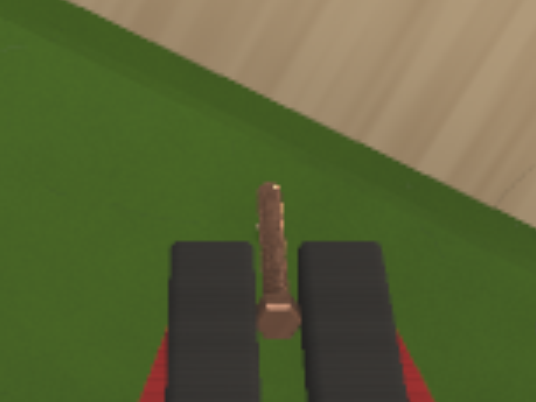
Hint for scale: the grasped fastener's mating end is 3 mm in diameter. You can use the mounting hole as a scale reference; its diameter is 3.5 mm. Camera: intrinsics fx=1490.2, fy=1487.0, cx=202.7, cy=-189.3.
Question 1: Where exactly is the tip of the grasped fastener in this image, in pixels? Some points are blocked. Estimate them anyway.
(269, 191)
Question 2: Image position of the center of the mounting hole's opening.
(267, 233)
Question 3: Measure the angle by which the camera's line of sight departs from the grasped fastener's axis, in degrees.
36
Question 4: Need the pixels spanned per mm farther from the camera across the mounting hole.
6.5
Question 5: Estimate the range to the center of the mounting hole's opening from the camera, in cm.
19.6 cm
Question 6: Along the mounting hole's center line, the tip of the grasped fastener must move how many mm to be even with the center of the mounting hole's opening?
2 mm
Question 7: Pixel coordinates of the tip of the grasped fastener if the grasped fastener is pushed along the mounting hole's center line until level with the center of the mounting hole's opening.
(268, 179)
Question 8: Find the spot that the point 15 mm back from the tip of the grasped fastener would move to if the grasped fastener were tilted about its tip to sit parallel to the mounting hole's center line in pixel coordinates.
(274, 271)
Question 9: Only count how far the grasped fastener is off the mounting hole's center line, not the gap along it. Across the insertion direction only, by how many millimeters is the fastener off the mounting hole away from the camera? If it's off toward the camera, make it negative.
-8 mm
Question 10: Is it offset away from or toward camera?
Toward
